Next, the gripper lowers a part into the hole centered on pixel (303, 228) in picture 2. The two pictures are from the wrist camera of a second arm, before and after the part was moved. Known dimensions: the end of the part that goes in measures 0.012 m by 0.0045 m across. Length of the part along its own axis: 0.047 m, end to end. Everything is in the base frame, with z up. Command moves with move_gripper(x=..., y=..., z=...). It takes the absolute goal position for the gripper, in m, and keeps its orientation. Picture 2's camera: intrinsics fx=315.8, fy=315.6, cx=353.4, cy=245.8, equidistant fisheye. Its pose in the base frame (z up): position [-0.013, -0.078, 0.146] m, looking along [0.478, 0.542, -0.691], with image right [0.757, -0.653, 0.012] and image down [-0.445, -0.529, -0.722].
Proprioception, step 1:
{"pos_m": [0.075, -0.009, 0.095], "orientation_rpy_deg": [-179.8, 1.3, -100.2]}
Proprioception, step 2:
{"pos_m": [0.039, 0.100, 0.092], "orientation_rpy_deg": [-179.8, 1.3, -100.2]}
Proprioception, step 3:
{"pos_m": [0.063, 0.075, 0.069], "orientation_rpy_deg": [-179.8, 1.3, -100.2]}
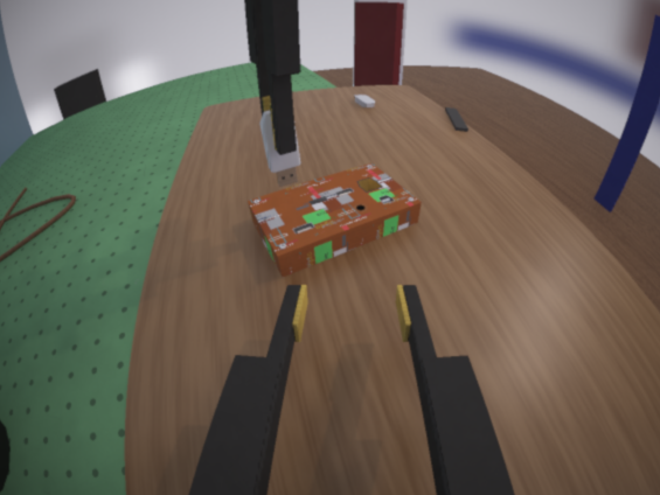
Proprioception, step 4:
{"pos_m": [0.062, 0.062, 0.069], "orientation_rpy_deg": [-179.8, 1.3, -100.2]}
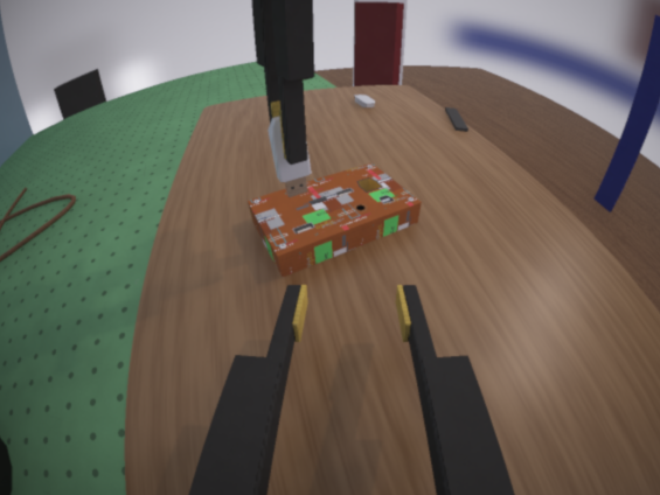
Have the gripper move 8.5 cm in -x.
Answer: move_gripper(x=-0.023, y=0.062, z=0.069)
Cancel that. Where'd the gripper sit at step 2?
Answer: [0.039, 0.100, 0.092]
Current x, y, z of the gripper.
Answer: [0.062, 0.062, 0.069]
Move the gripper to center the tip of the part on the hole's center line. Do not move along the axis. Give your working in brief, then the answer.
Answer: Now at [0.062, 0.062, 0.069]
Move by [-0.001, -0.004, 0.000]
x: 0.062 - 0.001 = 0.061
y: 0.062 - 0.004 = 0.058
z: 0.069 + 0.000 = 0.069
Answer: move_gripper(x=0.061, y=0.058, z=0.069)
